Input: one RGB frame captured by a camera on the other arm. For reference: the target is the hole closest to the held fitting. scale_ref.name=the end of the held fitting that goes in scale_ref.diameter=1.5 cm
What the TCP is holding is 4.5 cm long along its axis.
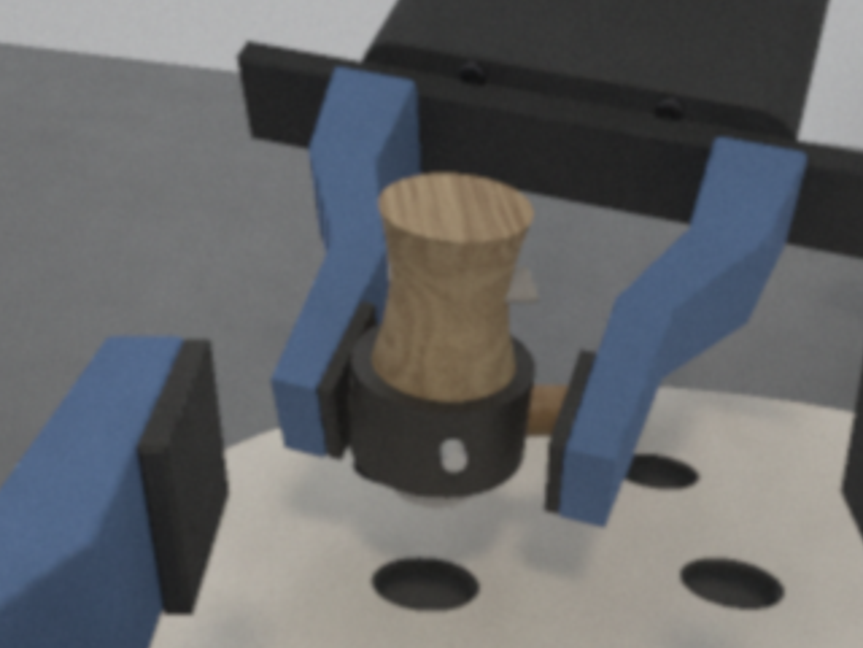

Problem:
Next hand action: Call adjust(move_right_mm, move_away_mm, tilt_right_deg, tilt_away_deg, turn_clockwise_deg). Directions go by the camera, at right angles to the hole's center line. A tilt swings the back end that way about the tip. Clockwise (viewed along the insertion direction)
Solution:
adjust(0.0, 0.0, 0, 12, 0)
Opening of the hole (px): (425, 583)
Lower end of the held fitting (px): (434, 478)
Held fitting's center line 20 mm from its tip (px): (443, 366)
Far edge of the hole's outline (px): (427, 559)
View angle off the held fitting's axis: 53°
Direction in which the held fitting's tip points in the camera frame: [-0.08, 0.82, 0.57]
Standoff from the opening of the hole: 18.0 mm
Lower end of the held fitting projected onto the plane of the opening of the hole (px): (425, 583)
